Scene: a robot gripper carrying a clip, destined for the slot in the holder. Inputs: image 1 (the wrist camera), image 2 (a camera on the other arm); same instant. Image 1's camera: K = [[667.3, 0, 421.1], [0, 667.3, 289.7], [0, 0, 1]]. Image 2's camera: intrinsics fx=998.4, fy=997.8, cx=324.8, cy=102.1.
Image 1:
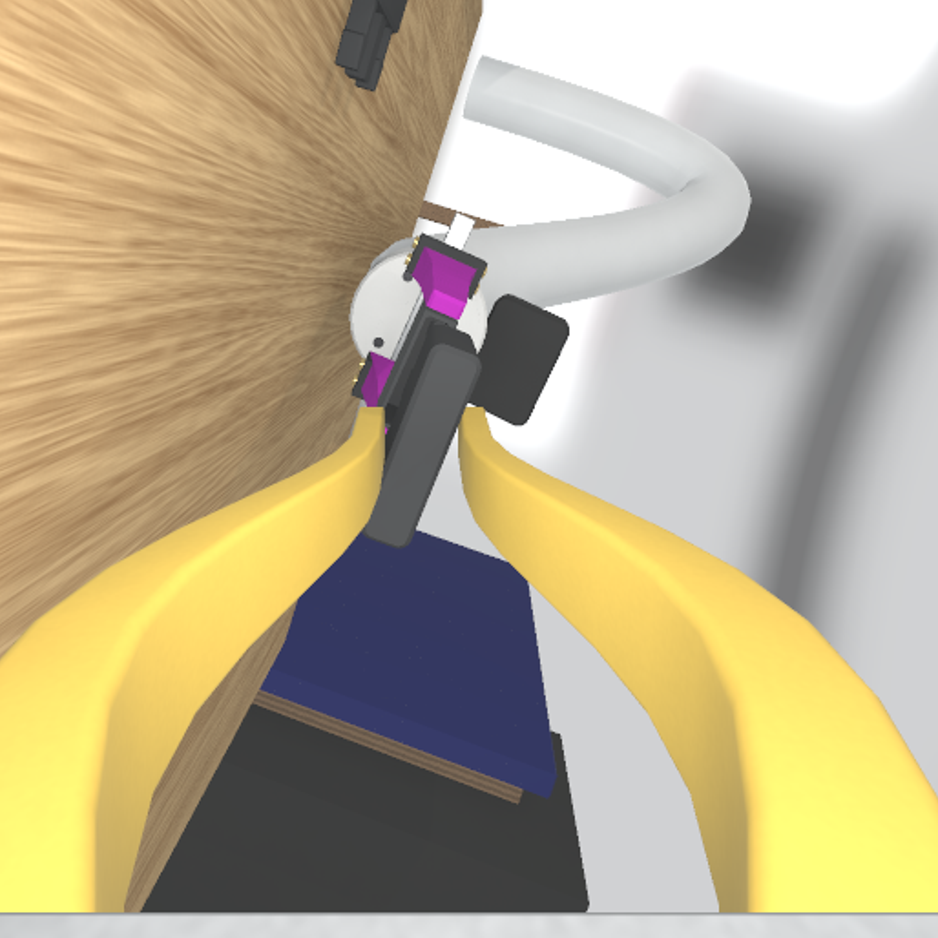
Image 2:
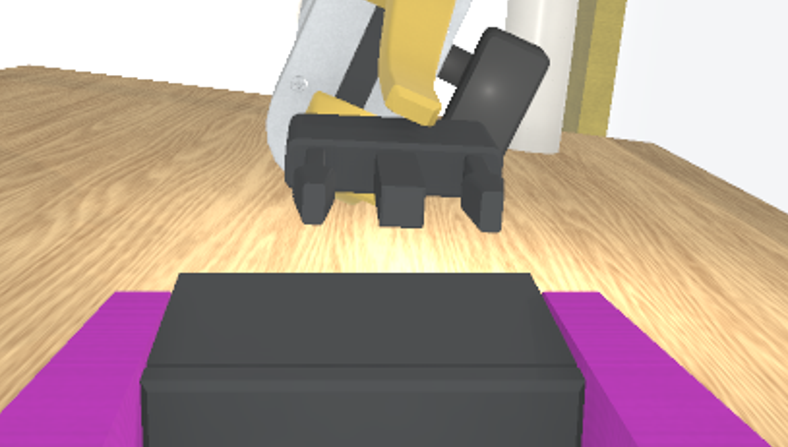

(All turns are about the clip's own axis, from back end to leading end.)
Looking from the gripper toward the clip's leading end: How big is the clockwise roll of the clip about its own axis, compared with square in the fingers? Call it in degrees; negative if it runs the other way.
21.3

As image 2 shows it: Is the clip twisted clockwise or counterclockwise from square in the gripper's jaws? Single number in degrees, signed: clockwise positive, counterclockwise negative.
-21.3

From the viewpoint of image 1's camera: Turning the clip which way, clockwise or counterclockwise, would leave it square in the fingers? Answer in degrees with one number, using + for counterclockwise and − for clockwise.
21.3

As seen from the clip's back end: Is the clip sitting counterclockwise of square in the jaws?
No
